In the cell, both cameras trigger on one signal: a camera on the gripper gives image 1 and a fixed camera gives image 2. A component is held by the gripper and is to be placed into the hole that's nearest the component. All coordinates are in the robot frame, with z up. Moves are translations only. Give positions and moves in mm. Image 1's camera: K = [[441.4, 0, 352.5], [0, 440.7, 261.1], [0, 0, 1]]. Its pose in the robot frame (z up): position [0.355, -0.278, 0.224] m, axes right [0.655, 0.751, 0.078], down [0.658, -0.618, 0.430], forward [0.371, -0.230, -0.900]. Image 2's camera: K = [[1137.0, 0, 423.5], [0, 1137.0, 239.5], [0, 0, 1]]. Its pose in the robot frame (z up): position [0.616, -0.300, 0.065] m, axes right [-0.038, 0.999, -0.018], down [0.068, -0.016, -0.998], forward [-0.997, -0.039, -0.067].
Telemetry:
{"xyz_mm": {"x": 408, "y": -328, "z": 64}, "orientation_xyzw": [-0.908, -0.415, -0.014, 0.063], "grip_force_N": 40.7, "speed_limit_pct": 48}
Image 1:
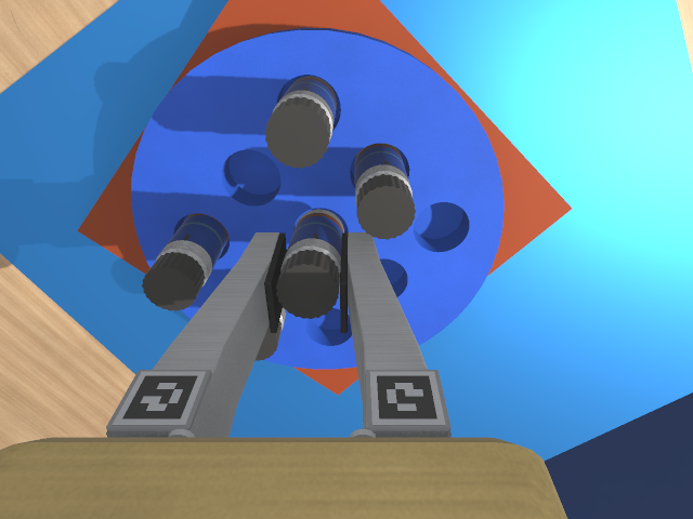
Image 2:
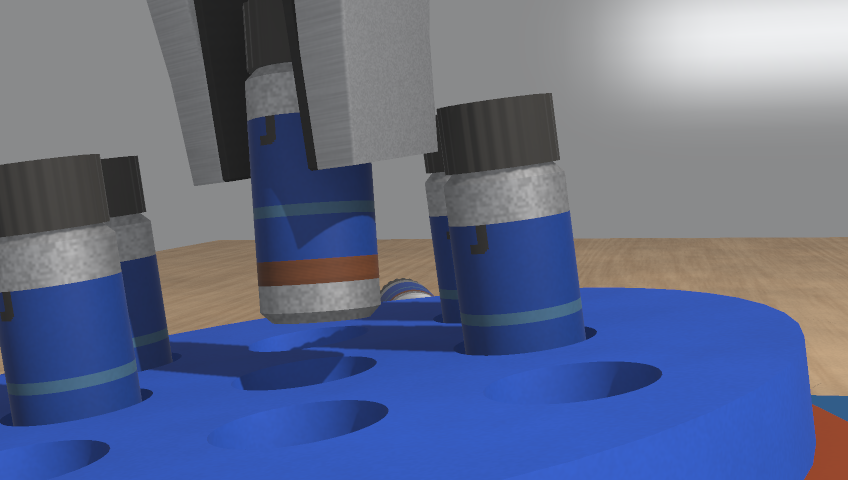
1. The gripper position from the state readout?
{"x": 408, "y": -328, "z": 64}
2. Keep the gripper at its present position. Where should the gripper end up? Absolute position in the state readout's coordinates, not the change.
{"x": 408, "y": -328, "z": 64}
